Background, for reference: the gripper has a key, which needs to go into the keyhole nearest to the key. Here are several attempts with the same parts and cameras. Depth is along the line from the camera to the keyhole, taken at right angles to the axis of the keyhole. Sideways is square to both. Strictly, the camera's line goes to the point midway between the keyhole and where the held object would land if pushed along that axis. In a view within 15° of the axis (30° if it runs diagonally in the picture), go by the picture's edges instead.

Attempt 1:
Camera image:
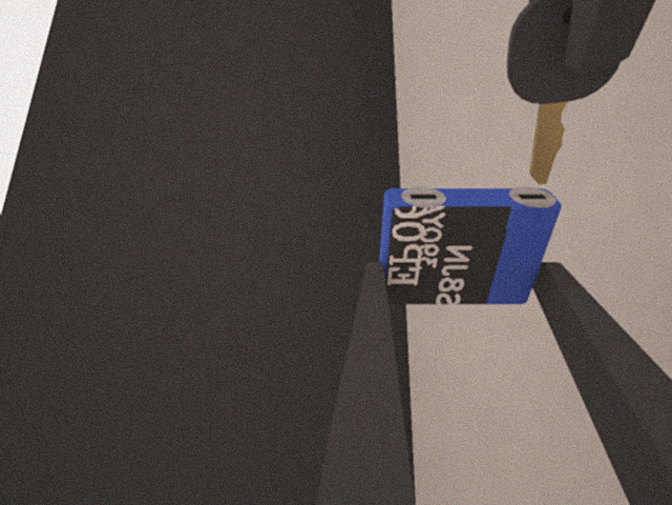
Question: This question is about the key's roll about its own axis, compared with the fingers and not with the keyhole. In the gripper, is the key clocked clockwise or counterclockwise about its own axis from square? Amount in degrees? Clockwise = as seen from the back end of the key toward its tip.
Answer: 23 degrees clockwise
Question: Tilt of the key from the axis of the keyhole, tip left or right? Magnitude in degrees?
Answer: 6 degrees right
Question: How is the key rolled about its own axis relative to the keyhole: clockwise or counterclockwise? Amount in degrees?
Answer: 9 degrees clockwise
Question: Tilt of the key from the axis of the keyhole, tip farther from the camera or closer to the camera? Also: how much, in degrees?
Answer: 9 degrees farther
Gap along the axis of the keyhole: 4.9 mm

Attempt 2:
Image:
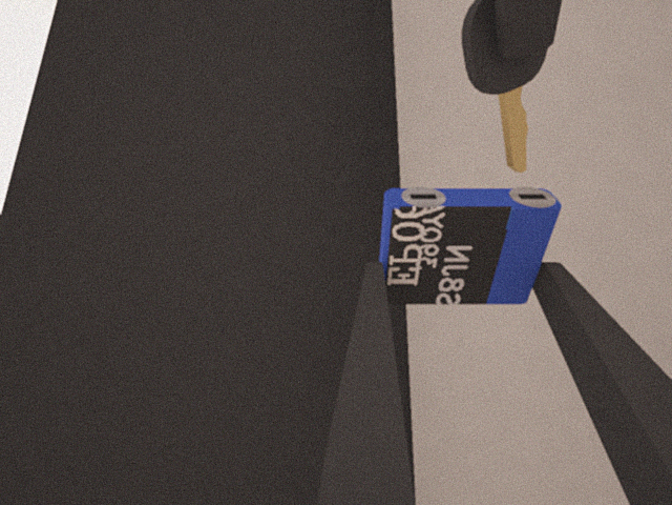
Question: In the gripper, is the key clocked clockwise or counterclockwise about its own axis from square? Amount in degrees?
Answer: 26 degrees counterclockwise
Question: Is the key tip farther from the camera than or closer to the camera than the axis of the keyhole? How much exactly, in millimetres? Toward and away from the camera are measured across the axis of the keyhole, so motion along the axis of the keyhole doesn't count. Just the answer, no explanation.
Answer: 3.3 mm farther
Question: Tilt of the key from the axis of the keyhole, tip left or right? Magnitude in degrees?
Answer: 19 degrees right
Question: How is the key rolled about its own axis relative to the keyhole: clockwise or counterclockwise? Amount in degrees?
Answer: 25 degrees counterclockwise
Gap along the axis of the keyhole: 5.9 mm
